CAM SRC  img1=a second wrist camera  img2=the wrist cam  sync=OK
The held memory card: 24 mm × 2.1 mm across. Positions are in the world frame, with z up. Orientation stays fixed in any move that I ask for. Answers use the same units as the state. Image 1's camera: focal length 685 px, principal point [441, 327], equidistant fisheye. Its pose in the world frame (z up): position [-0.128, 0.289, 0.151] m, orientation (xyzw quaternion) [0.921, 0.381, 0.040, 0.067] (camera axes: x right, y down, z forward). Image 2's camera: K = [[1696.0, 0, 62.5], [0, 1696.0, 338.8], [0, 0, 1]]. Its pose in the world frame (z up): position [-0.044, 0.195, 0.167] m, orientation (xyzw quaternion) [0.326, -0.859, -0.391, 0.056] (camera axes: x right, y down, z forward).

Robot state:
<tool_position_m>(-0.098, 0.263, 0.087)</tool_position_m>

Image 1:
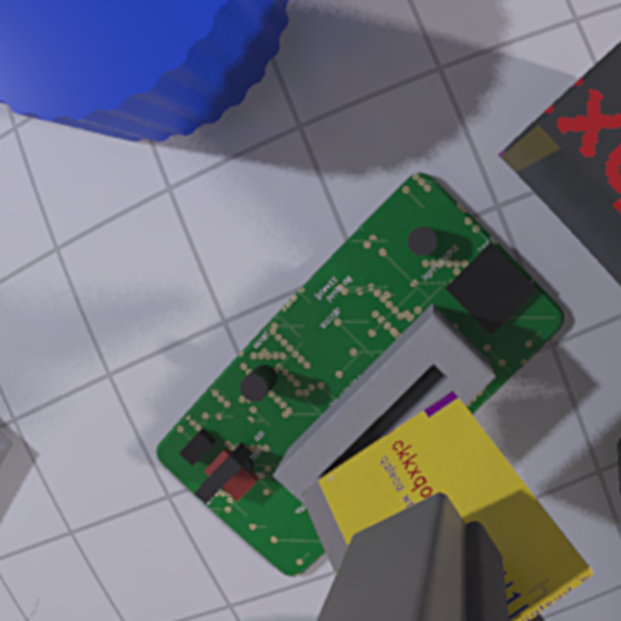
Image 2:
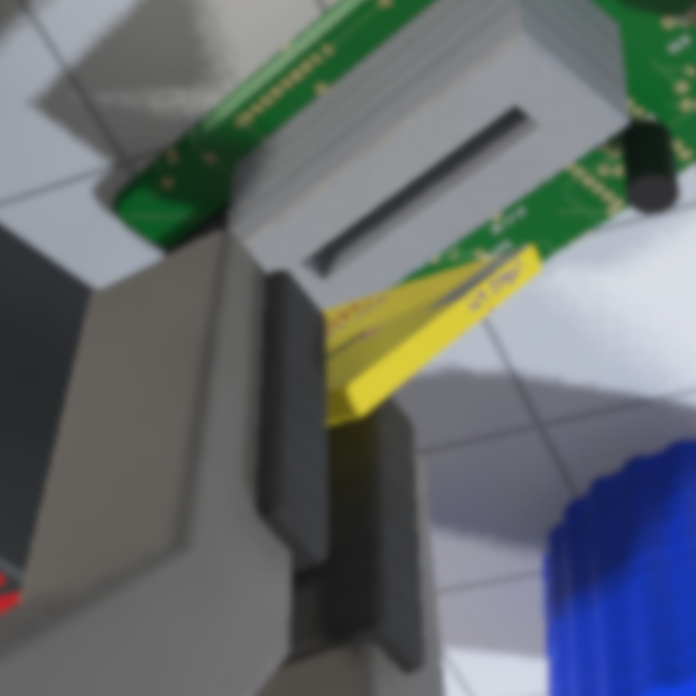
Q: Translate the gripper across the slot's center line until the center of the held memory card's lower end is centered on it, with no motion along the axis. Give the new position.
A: (-0.098, 0.262, 0.087)
